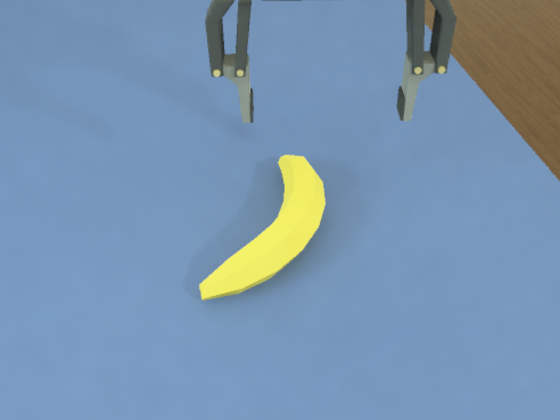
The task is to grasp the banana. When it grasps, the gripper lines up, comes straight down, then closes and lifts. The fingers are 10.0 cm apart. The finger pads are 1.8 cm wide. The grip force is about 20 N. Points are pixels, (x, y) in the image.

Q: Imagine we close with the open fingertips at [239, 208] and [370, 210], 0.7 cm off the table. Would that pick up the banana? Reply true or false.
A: true
